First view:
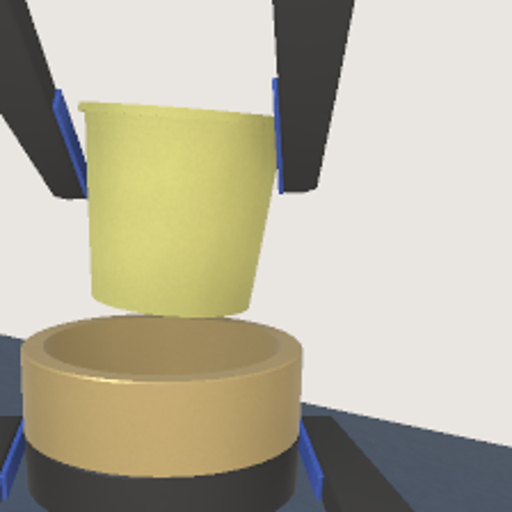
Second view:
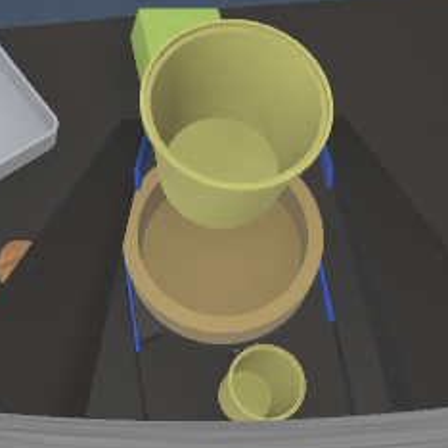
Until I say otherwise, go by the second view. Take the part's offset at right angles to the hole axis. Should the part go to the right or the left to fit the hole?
It should go to the right.
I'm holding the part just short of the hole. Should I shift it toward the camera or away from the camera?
I should shift it toward the camera.
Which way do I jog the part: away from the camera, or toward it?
toward
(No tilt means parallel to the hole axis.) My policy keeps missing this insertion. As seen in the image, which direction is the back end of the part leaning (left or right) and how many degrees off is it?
Right, 4 degrees
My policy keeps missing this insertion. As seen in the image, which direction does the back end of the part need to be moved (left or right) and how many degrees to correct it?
Left, 4 degrees
